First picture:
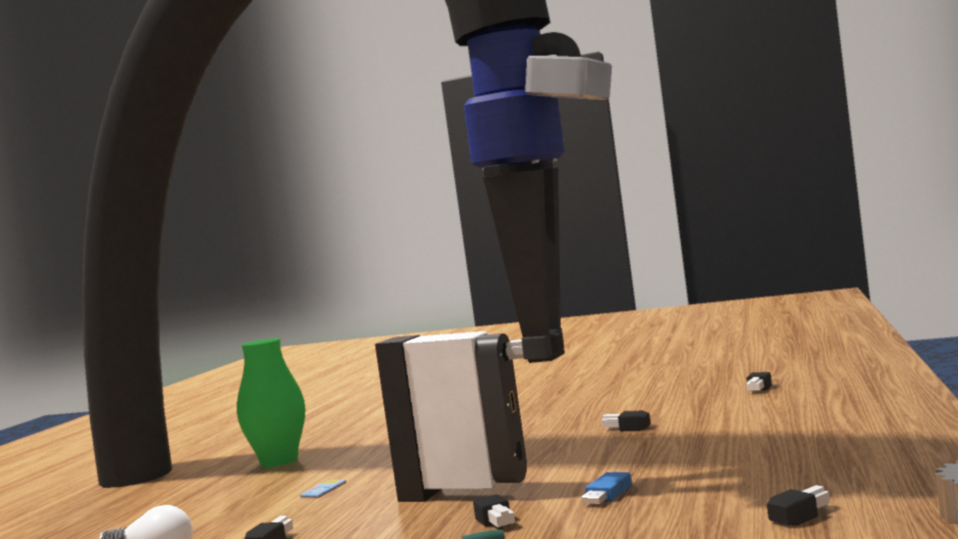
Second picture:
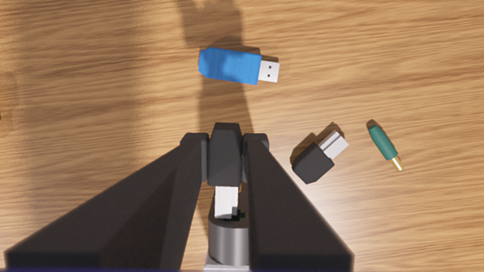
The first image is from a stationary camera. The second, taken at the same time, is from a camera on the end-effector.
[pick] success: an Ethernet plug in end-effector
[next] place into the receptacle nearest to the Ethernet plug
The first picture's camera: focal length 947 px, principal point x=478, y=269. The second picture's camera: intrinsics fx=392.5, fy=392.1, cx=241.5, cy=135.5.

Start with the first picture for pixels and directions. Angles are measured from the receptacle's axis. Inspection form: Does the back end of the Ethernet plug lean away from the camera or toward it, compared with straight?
The back end leans 2° toward the camera.
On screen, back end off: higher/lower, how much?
Higher, 2°
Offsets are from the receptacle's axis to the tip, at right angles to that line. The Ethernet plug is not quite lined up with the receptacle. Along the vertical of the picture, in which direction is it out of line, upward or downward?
Upward
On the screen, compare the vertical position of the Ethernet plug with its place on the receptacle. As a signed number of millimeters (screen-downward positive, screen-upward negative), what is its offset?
-1.0 mm
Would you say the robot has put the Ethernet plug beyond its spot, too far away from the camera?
Yes
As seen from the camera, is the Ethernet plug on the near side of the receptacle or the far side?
far
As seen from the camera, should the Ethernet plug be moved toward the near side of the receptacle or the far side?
near
